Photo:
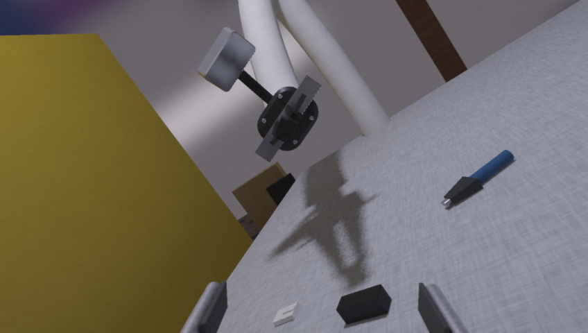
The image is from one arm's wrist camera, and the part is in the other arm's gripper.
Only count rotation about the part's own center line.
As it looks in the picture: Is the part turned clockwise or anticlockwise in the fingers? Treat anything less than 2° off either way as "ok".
anticlockwise
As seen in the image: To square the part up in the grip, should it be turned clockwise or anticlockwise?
clockwise
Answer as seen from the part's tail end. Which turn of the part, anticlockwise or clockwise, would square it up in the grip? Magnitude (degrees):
15° anticlockwise
